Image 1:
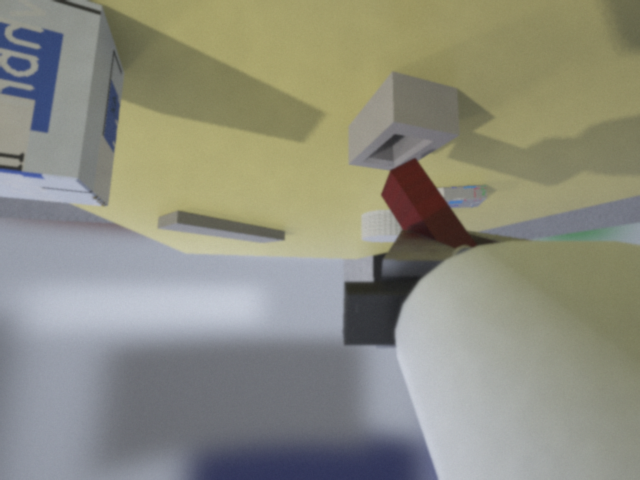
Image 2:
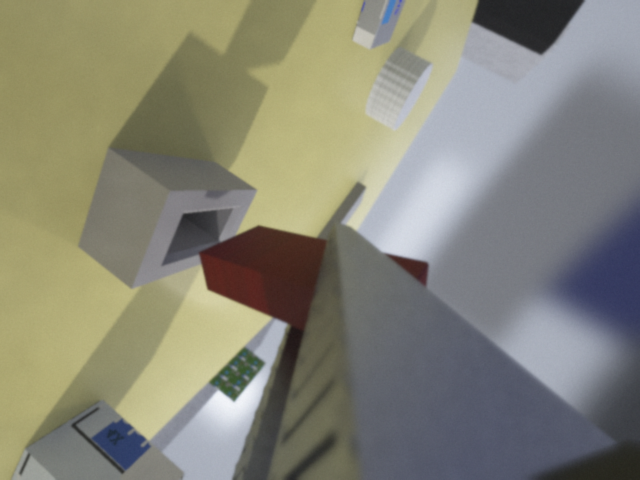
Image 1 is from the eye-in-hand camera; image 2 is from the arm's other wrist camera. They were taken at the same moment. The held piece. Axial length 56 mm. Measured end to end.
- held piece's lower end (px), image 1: (396, 177)
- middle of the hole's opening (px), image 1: (394, 152)
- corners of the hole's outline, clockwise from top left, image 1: (367, 161), (396, 136), (426, 142), (393, 165)
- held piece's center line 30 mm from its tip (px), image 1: (434, 234)
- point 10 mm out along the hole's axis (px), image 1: (395, 173)
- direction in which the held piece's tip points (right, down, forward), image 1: [-0.46, -0.85, 0.26]
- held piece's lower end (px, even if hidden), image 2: (233, 254)
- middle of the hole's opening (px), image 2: (206, 232)
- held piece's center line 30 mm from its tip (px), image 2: (313, 279)
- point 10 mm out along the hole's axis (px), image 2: (231, 249)
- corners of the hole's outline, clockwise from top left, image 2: (186, 217), (237, 210), (221, 243), (168, 259)
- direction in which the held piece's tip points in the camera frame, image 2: [-0.84, -0.19, 0.51]
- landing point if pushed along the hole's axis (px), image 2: (204, 233)
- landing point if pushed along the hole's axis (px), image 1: (395, 151)
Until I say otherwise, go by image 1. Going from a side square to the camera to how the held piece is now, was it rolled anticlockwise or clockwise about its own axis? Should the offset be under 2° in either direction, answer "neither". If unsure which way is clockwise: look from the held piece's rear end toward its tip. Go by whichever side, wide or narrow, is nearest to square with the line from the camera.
clockwise
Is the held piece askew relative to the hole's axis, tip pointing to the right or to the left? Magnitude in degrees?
left, 29.5°
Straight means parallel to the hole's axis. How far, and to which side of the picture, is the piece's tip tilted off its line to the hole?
29.5° to the left
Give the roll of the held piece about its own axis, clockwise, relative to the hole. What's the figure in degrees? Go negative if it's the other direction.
-17.8
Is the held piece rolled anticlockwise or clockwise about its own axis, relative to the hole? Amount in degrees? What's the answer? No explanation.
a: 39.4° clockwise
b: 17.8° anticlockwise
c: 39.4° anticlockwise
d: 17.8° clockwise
b
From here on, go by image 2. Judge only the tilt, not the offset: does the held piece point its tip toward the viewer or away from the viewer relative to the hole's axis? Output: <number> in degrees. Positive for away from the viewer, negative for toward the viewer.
26.7
